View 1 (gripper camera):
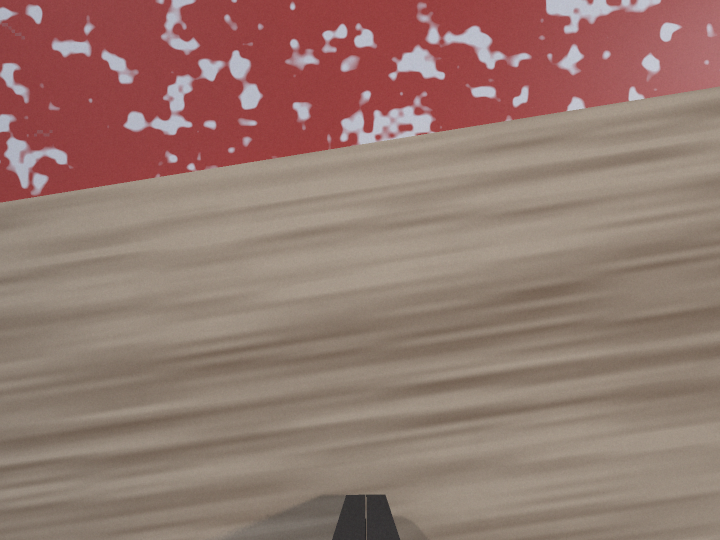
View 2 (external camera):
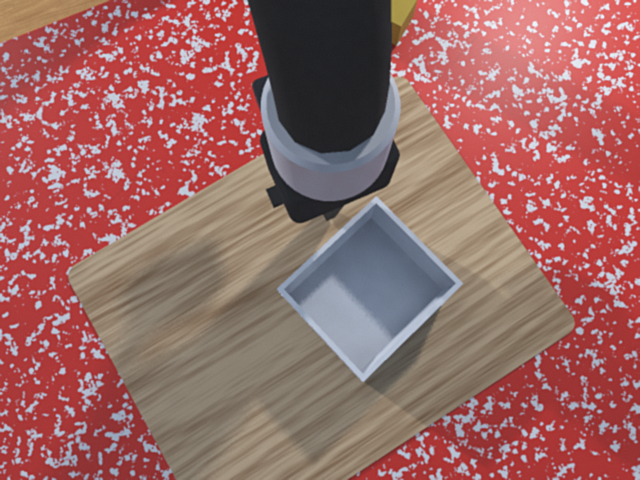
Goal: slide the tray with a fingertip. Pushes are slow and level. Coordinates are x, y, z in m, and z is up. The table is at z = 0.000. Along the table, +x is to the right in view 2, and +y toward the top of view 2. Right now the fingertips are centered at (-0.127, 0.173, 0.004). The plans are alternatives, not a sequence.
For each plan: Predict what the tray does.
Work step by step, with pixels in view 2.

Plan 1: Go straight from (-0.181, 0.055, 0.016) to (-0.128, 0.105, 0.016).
Center of mass: (366, 290)
Path: (264, 347) to (327, 287)
Looking along the push, its line passes 0.025 m left of the center of mass.
Pushing on the left turns it clockwise.
Answer: It slides, and turns clockwise by about 20° (seen from above).

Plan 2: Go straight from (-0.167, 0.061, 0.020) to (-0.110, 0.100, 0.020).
Center of mass: (366, 290)
Path: (280, 340) to (347, 292)
Looking along the push, its line passes 0.008 m left of the center of mass.
Pushing on the left turns it clockwise.
Answer: It slides, and turns clockwise by about 15° (seen from above).
